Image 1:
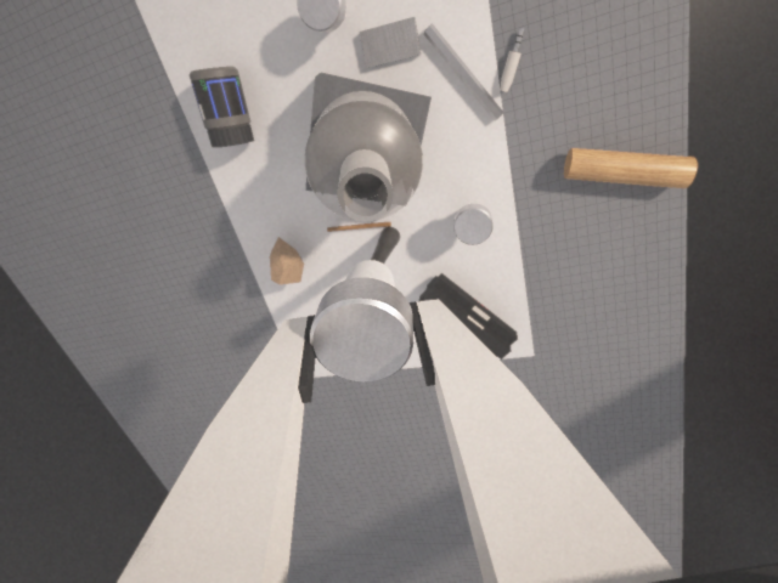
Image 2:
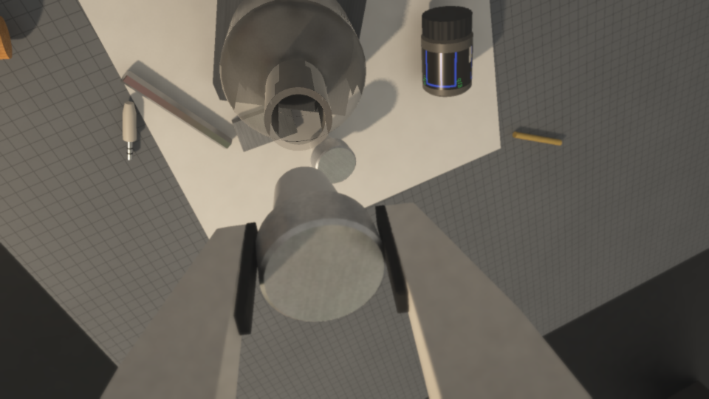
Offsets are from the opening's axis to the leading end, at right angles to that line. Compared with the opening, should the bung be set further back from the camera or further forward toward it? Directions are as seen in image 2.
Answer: Further back
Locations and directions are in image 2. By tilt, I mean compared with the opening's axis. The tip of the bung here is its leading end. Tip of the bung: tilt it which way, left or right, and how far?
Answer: 5° to the right
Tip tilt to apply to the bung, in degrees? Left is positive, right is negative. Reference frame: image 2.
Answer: -5°
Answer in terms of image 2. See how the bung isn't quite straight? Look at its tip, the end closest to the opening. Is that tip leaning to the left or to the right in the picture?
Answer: Left
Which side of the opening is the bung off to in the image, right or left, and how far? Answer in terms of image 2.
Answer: Left, 0.6 mm
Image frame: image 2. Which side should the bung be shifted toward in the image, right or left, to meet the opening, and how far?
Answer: Right, 0.6 mm
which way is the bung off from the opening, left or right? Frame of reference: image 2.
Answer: left
